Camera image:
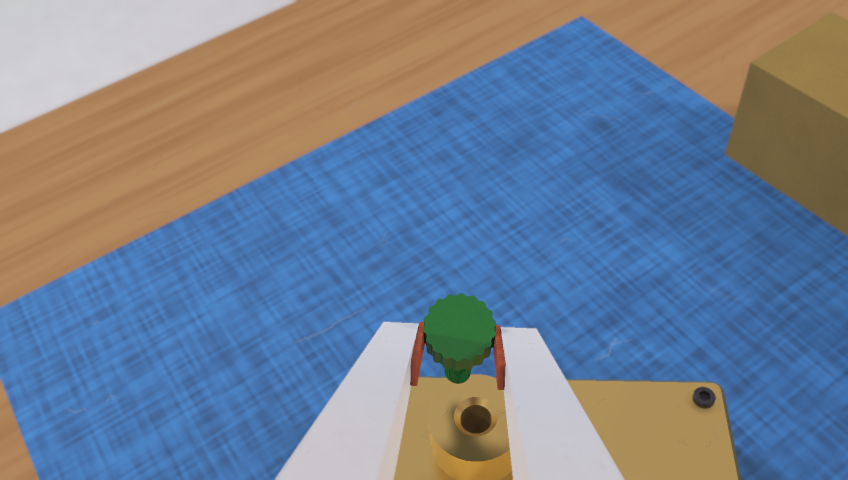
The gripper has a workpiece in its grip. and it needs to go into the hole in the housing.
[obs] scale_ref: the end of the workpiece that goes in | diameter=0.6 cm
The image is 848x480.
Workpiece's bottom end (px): (457, 371)
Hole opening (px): (475, 416)
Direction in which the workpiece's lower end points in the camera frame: [0.02, 0.50, 0.87]
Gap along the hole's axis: 9 mm
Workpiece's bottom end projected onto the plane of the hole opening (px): (459, 392)
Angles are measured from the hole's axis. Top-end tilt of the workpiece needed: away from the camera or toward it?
The top end needs tilting 11° away from the camera.
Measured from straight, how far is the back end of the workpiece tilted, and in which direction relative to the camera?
11°, toward the camera
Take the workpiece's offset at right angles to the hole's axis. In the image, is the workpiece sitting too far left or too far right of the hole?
Left
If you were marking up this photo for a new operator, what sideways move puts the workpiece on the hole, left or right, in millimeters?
Right, 3 mm
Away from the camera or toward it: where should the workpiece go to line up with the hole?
Toward it
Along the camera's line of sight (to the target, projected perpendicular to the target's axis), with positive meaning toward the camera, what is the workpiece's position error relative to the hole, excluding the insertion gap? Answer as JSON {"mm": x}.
{"mm": -6}
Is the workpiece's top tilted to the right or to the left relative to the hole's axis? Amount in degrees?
3° right
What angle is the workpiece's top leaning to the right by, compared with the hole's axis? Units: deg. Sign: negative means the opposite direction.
+3
